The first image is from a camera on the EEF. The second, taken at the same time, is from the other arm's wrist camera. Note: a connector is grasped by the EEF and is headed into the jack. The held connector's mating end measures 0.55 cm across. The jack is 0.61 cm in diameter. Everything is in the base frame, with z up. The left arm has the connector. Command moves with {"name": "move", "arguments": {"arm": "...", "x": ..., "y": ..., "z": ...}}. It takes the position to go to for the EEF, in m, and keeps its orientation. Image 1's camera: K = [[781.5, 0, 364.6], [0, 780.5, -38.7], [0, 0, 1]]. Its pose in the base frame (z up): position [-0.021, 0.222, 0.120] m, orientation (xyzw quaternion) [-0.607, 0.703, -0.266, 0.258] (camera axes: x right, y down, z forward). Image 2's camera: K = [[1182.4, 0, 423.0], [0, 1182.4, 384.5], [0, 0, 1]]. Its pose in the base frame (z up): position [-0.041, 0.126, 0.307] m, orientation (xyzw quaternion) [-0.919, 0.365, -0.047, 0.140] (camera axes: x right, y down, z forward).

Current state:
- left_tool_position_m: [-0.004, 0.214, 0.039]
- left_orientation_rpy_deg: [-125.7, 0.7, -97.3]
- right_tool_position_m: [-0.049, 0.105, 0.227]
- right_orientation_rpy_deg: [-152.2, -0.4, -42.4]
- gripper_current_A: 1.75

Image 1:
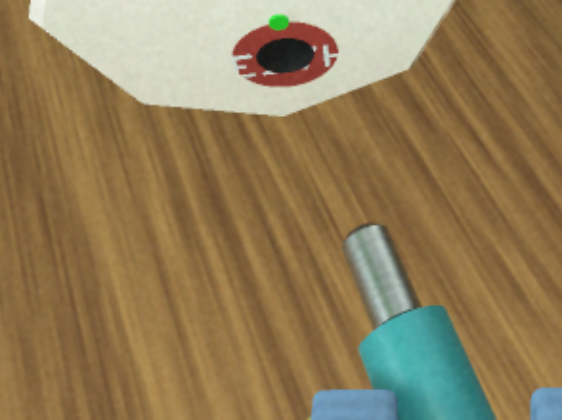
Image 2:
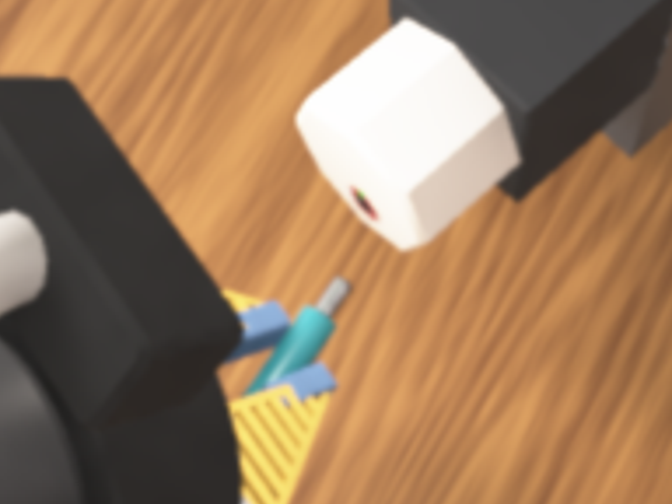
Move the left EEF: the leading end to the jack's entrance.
{"name": "move", "arguments": {"arm": "left", "x": 0.009, "y": 0.220, "z": 0.055}}
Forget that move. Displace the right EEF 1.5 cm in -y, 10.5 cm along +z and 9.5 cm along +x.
{"name": "move", "arguments": {"arm": "right", "x": 0.046, "y": 0.090, "z": 0.332}}
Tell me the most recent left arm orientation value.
[-125.7, 0.7, -97.3]
